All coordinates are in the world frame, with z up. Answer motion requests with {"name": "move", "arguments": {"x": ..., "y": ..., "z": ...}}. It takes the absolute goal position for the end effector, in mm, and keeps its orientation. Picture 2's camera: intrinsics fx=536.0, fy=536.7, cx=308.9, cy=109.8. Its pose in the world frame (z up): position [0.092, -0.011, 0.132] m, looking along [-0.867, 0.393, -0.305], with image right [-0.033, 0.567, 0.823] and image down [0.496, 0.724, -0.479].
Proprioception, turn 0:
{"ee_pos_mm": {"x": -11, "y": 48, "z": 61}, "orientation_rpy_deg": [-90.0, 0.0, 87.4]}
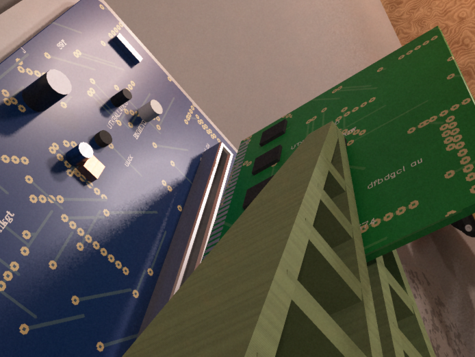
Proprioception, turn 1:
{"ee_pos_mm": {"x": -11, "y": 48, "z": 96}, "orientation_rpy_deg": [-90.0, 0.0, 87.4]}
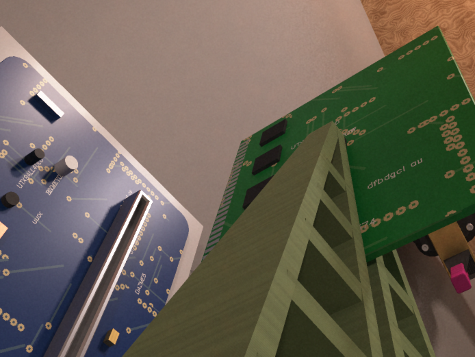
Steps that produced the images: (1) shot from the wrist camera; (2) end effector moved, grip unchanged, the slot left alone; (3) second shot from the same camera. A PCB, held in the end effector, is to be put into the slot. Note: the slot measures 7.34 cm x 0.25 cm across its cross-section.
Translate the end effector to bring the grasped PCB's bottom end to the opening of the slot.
{"name": "move", "arguments": {"x": -11, "y": 49, "z": 55}}

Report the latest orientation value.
[-90.0, 0.0, 87.4]

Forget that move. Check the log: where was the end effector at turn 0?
{"x": -11, "y": 48, "z": 61}
